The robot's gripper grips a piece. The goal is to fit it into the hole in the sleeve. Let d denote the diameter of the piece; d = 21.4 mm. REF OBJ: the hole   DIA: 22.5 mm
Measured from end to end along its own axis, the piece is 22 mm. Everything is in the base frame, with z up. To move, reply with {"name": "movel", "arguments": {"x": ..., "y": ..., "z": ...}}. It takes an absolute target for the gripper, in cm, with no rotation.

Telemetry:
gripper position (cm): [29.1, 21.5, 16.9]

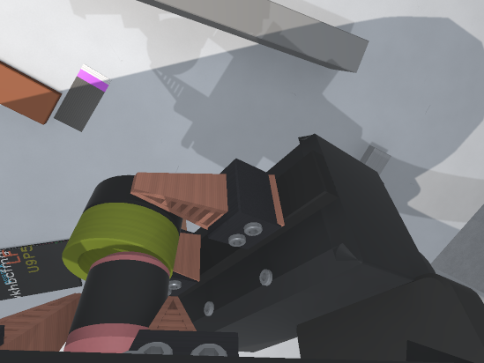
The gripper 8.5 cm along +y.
{"name": "movel", "arguments": {"x": 29.1, "y": 30.0, "z": 16.9}}
